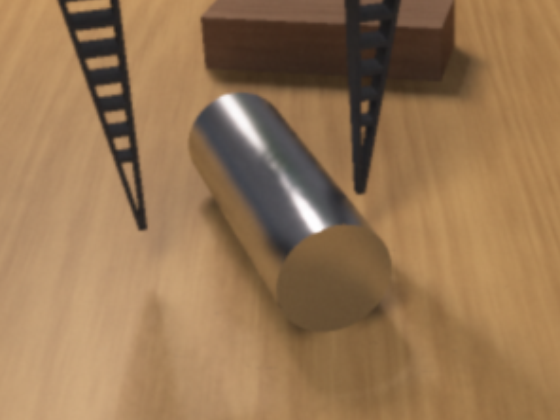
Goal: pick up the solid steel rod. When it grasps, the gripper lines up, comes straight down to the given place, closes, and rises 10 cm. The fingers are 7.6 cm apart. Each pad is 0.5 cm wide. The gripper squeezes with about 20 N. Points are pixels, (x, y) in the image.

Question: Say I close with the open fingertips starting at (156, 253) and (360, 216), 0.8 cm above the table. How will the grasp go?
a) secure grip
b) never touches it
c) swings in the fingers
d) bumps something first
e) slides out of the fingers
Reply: a
